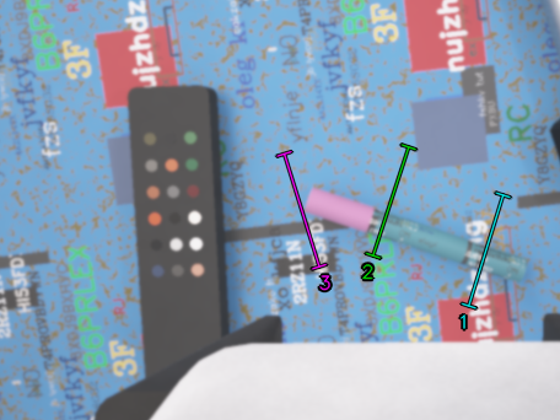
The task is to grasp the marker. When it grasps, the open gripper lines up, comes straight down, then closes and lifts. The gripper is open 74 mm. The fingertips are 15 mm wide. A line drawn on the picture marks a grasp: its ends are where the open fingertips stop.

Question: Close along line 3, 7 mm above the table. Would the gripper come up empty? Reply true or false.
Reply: true
